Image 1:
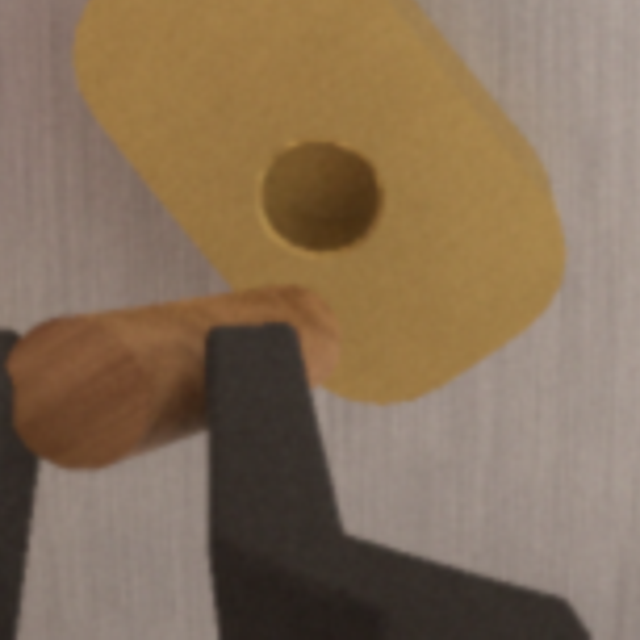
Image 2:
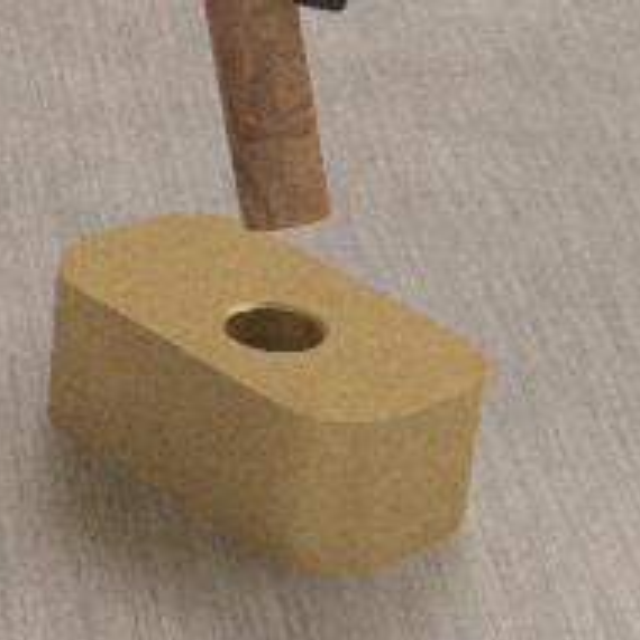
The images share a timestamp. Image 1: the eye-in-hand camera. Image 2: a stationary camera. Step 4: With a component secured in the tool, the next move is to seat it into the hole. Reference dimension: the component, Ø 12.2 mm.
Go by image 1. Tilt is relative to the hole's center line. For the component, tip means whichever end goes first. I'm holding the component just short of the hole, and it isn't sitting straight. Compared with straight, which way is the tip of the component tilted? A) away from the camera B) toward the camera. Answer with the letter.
A

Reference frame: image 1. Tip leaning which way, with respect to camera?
Away from the camera.

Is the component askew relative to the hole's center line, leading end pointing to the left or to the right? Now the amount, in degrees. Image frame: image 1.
Right, 17°

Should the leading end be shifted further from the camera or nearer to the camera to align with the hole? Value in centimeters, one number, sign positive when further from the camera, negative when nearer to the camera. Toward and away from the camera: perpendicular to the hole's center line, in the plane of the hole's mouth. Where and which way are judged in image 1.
-0.98

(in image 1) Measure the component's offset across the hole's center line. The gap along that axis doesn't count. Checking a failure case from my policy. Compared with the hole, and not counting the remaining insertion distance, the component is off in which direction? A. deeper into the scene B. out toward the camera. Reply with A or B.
A
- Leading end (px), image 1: (285, 339)
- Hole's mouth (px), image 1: (319, 198)
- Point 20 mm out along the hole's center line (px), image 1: (301, 251)
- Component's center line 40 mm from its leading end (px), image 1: (110, 385)
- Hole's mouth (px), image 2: (274, 326)
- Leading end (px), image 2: (287, 219)
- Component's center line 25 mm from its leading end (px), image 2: (255, 34)
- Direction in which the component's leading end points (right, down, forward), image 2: [0.16, 0.92, 0.37]
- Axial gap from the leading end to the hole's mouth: 2.12 cm
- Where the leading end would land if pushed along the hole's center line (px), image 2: (271, 359)
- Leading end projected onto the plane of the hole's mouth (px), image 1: (306, 274)
